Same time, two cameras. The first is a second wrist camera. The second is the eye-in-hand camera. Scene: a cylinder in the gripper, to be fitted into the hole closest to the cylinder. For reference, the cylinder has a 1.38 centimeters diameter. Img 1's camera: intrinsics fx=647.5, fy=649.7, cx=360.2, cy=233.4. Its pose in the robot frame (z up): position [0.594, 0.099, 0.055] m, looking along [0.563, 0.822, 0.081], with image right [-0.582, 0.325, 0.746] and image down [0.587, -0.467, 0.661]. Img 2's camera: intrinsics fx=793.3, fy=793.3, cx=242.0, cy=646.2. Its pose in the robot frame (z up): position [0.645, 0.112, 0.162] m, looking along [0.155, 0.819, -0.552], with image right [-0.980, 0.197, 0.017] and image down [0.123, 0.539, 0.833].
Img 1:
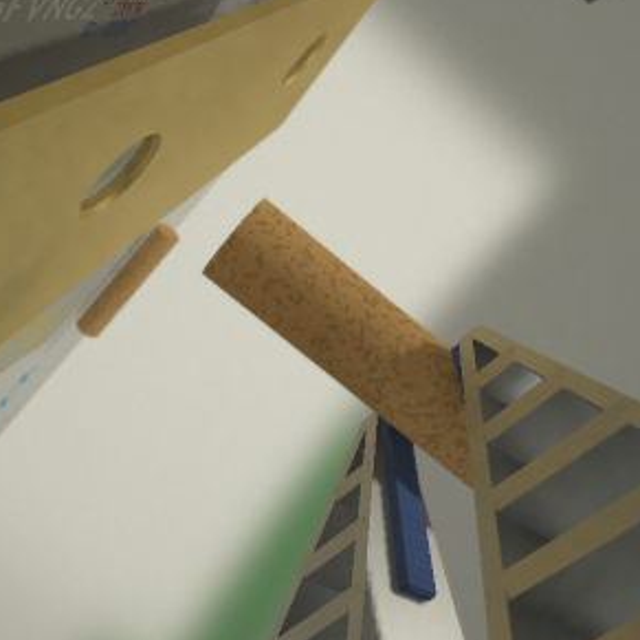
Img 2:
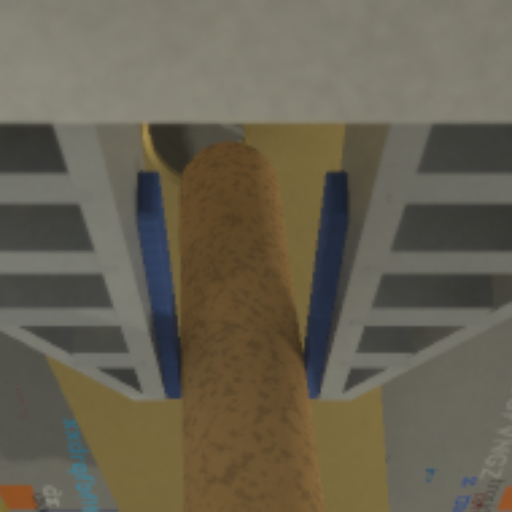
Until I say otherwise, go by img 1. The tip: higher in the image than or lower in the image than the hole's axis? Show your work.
Tip at (233, 235), hole at (121, 176)
Gap along the axis ≈ 17.5 mm
Pushed straight in, it lands at (138, 152)
Its miss has a component of 29.6 px toward the top of the picture
Scale that way ≈ 7.22 px/mm
Offset = 29.6 / 7.22 = 4.1 mm
=> higher
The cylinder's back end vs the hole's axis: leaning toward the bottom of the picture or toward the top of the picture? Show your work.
Tip at (233, 235)
30 mm back along its center line: (396, 366)
If it were straight, that would be at (391, 372)
The difference has a component of 7.5 px toward the top of the picture
At about 6.95 px/mm, that's 7.5 / 6.95 = 1.1 mm
Its back end leans asin(1.1 / 30) = 2° that way, so its tip points toward the bottom of the picture
=> up
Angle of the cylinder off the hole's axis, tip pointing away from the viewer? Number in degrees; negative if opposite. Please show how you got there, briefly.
If it were straight, the cylinder would be seen about 86° from end-on
It's seen about 86° from end-on
Its back end leans 86 - 86 = 0°
=> 0
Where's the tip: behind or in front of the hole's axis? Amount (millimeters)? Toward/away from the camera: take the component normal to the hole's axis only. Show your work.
Img 1: tip at (233, 235), hole at (121, 176)
Img 2: tip at (229, 195), hole at (196, 134)
Let g be the gap along the axis, d the offset away from img 1's camera, and s the offset downward in img 1
s ≈ -4.1 mm
In img 1 it looks 16.4 mm out along the axis: 0.97 g + 0.24 d + 0.01 s = 16.4
In img 2 it looks 6.7 mm out along the axis: 0.4 g + 0.82 d - 0.42 s = 6.7
Solving: g = 17.6 mm, d = -2.5 mm
=> 2.5 mm in front
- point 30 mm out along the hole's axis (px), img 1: (280, 314)
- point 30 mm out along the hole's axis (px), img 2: (193, 245)
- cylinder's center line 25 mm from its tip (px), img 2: (237, 305)
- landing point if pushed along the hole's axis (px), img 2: (228, 135)
